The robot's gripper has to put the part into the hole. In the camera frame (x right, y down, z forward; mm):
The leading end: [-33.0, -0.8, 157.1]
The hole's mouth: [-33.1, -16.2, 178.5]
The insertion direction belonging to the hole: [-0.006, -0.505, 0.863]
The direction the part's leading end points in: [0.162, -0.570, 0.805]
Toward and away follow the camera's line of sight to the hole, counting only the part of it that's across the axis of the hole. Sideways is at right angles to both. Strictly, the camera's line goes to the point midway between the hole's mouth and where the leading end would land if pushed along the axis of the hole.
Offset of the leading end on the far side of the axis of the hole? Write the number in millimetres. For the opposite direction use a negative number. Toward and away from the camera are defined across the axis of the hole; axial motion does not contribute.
2.3

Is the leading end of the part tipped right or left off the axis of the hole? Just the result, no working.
right

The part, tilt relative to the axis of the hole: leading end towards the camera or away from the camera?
towards

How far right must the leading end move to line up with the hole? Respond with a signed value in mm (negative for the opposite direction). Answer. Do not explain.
-0.9
